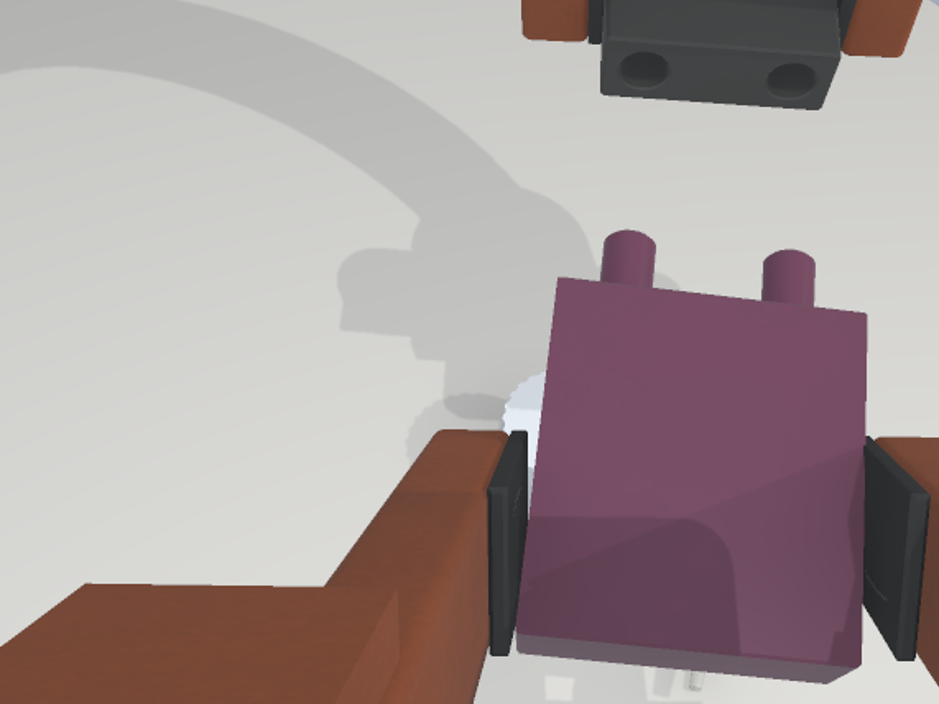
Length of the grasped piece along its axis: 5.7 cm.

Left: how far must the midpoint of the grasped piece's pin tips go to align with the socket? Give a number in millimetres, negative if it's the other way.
-1.8
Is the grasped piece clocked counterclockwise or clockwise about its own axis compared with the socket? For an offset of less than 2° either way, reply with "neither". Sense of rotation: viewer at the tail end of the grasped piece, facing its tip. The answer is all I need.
neither
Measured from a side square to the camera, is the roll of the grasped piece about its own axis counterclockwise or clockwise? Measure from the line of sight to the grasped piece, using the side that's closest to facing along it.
Clockwise
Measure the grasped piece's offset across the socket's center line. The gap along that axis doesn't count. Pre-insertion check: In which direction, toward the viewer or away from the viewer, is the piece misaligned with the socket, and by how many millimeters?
Toward the viewer, 1.1 mm
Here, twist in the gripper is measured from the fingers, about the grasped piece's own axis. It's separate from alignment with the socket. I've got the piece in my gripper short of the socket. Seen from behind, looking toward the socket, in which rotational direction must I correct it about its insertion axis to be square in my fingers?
Counter-clockwise
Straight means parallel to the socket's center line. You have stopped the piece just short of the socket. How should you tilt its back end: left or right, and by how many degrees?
Right, 5°
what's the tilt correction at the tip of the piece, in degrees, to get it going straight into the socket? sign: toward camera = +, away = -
-2°
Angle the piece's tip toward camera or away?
away
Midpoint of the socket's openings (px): (718, 76)
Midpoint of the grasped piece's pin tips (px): (710, 251)
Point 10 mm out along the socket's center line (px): (719, 132)
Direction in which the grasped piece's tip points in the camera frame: [0.09, -0.94, 0.32]
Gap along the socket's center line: 30.8 mm
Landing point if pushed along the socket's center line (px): (705, 72)
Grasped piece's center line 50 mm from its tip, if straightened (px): (719, 604)
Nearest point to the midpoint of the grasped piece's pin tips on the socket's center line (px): (723, 254)
